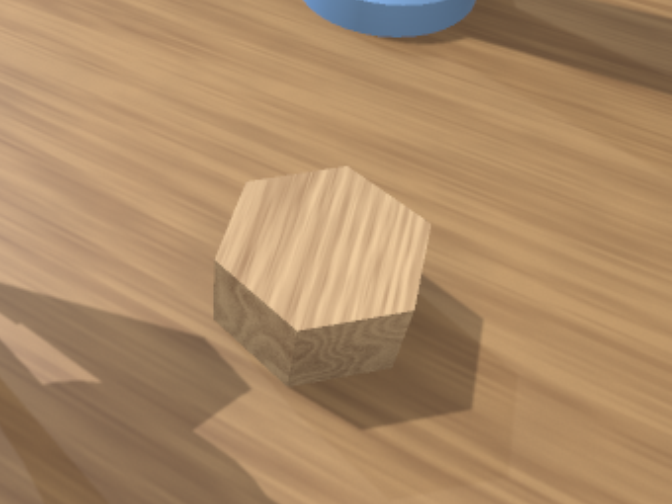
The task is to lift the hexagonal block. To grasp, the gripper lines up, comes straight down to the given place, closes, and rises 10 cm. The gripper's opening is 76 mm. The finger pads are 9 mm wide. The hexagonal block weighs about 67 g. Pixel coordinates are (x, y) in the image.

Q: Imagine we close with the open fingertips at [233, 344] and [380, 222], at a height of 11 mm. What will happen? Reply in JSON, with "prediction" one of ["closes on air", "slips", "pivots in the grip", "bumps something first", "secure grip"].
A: {"prediction": "secure grip"}
